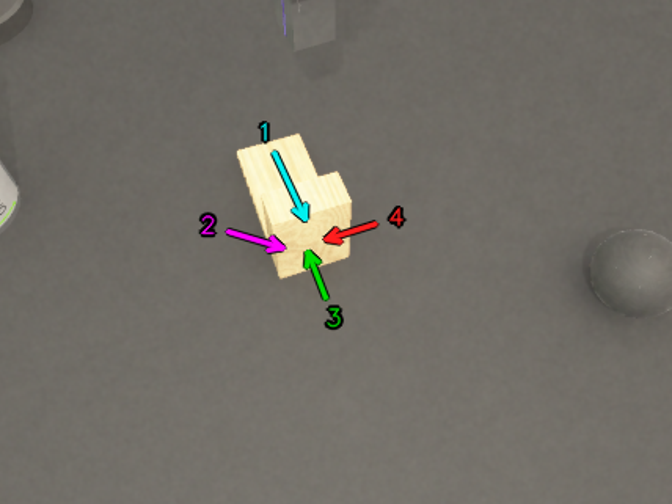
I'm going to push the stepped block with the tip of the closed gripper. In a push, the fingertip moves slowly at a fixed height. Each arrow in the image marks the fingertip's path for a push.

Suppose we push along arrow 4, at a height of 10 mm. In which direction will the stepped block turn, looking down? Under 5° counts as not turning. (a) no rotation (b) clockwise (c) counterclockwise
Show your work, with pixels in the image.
The push goes from (375, 224) to (326, 239).
In the image, it goes mostly left.
The center of mass is at (298, 212). Projected to the push's height, it's at (299, 221).
The push's line passes below the center of mass.
Pushing left, below the center of mass, turns it clockwise.
Answer: b
